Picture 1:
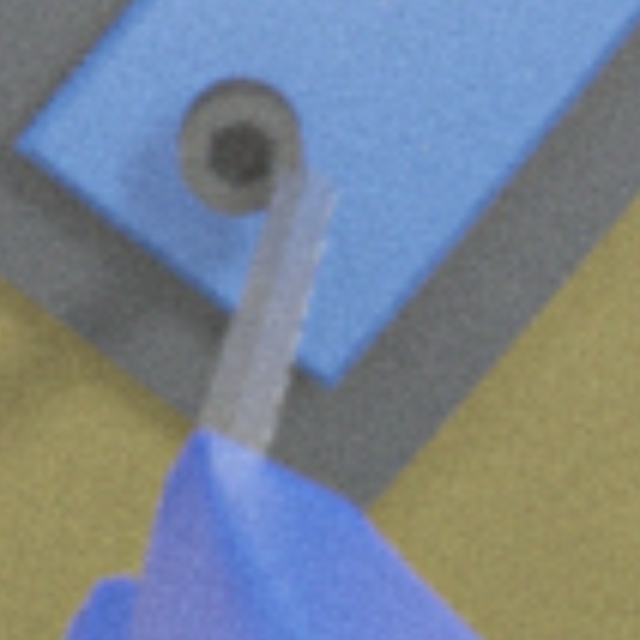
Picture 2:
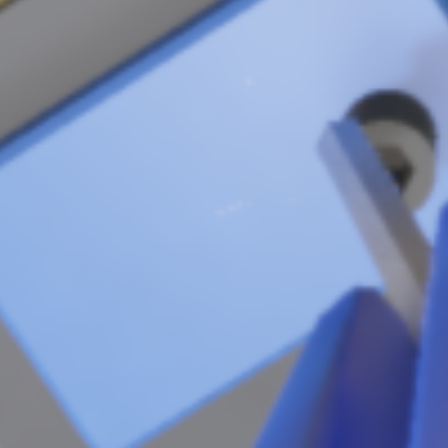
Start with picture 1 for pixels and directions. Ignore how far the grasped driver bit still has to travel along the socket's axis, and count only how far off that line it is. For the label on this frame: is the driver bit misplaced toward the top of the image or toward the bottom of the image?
Bottom
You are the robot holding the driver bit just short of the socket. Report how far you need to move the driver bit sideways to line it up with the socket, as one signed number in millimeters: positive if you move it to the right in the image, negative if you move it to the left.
-4.3 mm
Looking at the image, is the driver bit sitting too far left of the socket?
No
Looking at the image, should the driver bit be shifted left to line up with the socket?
Yes
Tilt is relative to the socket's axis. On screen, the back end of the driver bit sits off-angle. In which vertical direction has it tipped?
Down
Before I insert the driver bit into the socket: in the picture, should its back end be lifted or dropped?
Lifted
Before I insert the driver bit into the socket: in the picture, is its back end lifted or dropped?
Dropped
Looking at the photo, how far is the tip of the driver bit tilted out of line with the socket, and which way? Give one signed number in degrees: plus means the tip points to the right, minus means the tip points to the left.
8°
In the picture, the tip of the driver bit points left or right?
right
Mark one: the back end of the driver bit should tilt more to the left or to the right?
right
